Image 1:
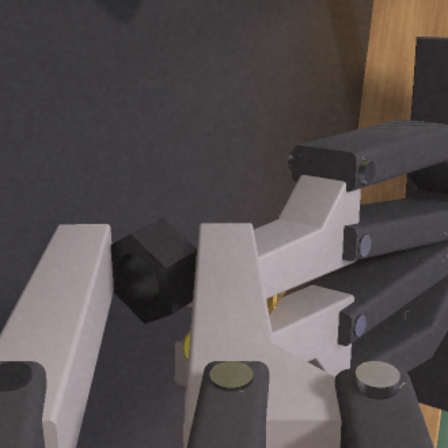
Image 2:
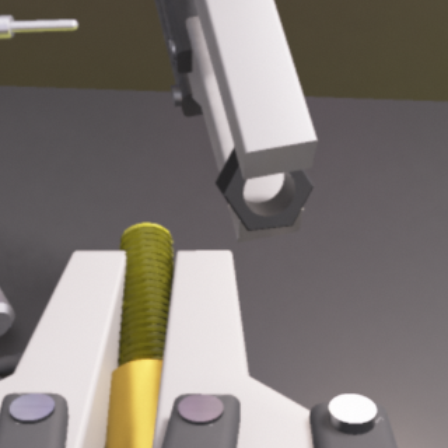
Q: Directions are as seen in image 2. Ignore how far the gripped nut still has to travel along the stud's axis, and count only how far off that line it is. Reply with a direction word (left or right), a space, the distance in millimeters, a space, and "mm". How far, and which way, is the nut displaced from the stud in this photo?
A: right 19.4 mm
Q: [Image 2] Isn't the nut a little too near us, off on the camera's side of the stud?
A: No
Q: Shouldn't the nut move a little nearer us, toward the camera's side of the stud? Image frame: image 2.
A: Yes
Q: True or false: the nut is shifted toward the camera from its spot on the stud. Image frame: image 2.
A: False
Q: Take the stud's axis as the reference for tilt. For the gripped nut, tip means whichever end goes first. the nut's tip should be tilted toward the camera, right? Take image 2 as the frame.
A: no
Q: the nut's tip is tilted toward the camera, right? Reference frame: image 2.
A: yes
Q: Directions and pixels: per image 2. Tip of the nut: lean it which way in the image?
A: Left
